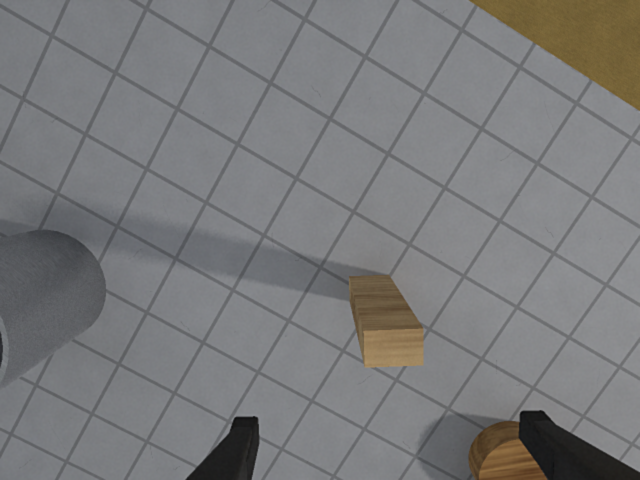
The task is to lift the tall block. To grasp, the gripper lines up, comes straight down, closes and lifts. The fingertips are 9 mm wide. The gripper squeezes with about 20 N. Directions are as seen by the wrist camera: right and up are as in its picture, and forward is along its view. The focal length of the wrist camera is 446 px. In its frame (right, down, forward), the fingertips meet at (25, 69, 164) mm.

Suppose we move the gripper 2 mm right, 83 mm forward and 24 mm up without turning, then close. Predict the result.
It's held firmly, and lifts cleanly.

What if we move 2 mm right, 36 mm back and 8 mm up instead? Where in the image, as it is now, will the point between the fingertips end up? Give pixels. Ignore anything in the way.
(415, 454)

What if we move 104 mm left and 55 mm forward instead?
(158, 380)

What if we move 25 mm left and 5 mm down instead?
(319, 440)

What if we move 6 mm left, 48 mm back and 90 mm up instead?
(395, 156)

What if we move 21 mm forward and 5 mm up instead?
(380, 394)

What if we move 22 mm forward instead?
(380, 405)

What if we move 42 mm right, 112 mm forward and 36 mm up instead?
(428, 293)

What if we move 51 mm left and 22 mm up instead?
(248, 368)
